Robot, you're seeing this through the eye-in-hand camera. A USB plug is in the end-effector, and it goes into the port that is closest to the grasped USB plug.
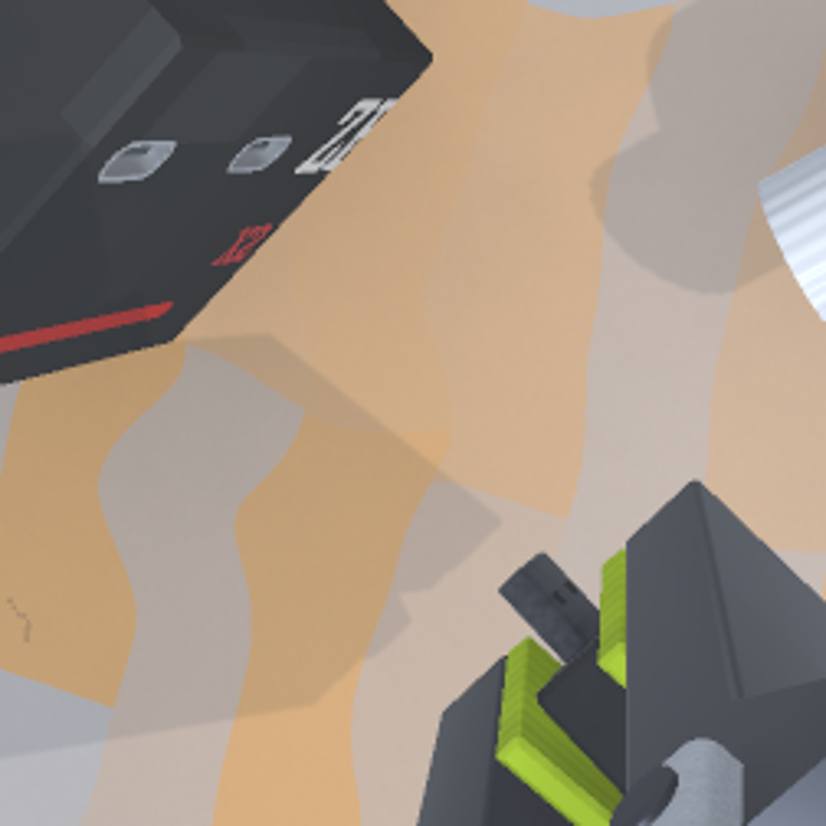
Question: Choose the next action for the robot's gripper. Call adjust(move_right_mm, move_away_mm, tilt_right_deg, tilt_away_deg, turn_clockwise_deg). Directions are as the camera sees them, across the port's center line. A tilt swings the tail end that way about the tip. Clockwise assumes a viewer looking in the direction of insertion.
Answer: adjust(-0.1, -0.1, 0, 0, 0)
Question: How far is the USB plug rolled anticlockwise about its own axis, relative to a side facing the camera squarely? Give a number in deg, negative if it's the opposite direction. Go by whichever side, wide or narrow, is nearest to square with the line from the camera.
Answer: 18
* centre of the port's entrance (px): (137, 160)
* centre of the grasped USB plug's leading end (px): (520, 569)
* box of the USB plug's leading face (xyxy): [496, 549, 542, 589]
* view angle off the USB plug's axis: 89°
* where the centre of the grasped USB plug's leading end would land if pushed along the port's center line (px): (138, 160)
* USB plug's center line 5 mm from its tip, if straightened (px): (569, 622)
